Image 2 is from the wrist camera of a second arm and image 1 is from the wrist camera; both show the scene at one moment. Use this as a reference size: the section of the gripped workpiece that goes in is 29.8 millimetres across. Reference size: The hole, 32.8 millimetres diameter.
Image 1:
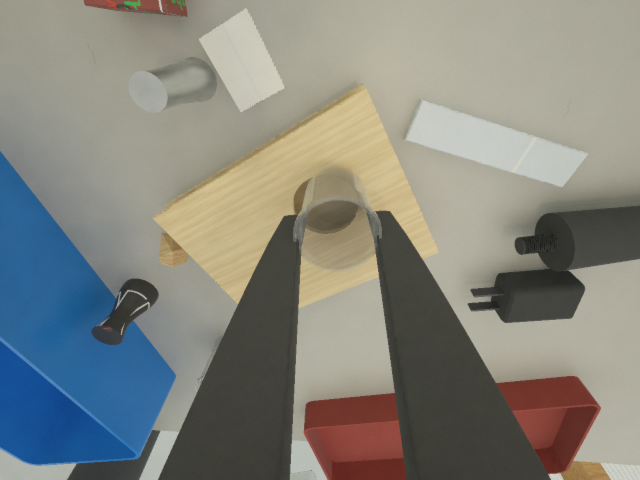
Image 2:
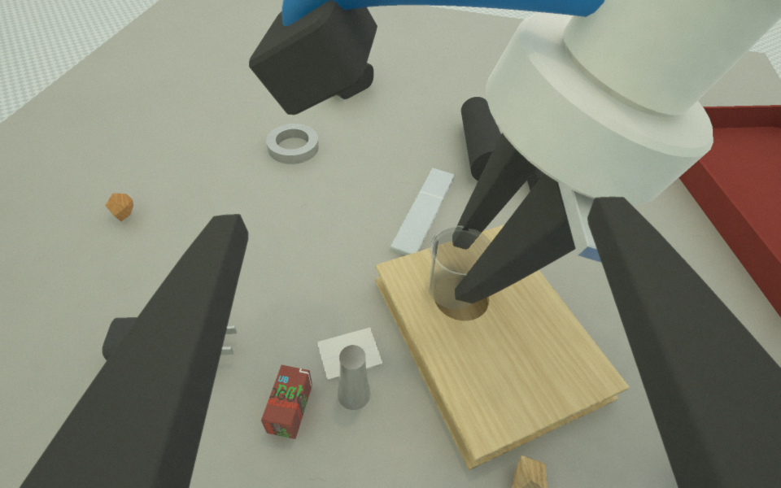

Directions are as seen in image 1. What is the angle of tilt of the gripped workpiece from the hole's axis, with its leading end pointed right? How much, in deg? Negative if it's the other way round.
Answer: 0

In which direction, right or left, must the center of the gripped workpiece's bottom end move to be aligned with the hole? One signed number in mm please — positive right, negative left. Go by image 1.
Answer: -5.1

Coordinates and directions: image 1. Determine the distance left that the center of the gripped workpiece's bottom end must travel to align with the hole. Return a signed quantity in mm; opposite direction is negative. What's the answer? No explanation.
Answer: 5.1

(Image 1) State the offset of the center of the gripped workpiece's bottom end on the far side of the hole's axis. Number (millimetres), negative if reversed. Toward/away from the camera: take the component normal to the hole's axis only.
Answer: -5.3

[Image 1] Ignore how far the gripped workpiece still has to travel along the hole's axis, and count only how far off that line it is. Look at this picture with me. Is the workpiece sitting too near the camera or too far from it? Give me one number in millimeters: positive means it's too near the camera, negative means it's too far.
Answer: +5.3 mm
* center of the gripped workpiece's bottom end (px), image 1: (335, 197)
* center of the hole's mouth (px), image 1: (325, 206)
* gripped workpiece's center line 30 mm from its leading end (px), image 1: (337, 228)
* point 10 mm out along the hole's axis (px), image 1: (325, 215)
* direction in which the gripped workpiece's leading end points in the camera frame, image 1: [0.02, -0.54, 0.84]
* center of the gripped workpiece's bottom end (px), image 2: (452, 287)
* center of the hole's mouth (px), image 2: (461, 296)
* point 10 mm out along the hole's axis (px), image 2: (464, 286)
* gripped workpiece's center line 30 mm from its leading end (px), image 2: (460, 256)
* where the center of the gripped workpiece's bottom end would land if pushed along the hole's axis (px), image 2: (452, 288)
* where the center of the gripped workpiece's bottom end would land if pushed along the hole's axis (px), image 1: (335, 196)
